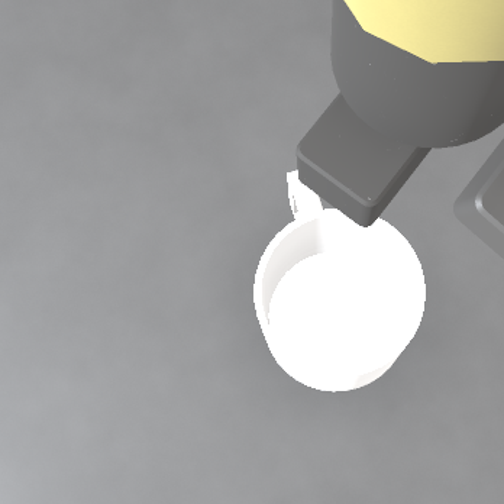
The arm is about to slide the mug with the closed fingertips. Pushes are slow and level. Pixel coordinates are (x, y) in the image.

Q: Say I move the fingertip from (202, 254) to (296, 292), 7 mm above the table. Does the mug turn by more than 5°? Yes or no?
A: No
